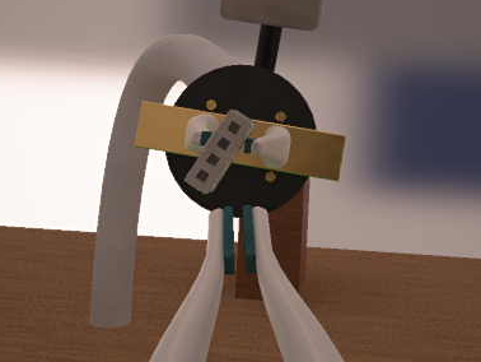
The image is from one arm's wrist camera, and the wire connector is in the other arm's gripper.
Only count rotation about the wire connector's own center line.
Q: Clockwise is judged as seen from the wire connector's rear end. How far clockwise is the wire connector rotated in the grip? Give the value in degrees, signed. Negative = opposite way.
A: -23
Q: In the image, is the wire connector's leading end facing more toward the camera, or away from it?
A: Toward
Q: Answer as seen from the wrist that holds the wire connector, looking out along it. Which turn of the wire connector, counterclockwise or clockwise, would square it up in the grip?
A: Clockwise
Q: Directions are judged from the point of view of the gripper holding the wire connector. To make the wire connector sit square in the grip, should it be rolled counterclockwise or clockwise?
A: Clockwise
